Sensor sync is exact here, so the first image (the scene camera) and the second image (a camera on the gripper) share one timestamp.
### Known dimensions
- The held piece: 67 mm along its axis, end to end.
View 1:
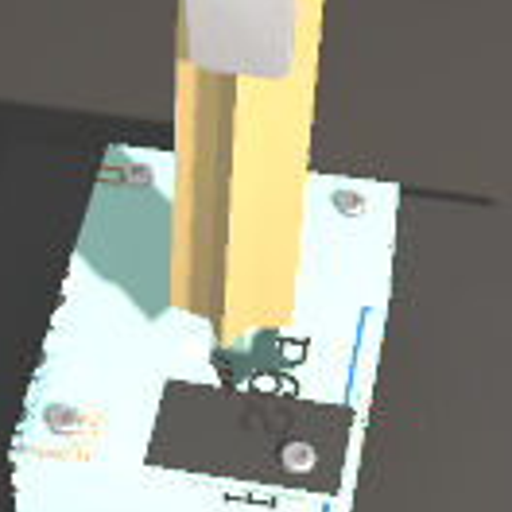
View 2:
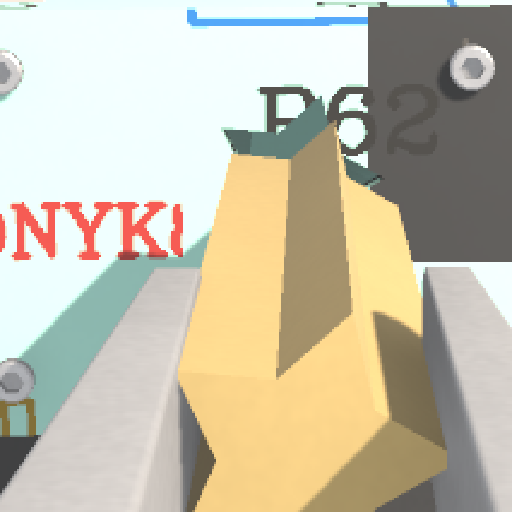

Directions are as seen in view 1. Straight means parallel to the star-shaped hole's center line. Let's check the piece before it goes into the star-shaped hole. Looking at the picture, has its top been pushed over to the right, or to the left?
Right
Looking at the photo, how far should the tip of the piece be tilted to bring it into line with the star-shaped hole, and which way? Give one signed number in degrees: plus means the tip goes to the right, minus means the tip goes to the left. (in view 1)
2°
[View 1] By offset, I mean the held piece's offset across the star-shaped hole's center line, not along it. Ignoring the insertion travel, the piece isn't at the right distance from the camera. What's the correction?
Move it farther from the camera.
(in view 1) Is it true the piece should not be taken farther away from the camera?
No
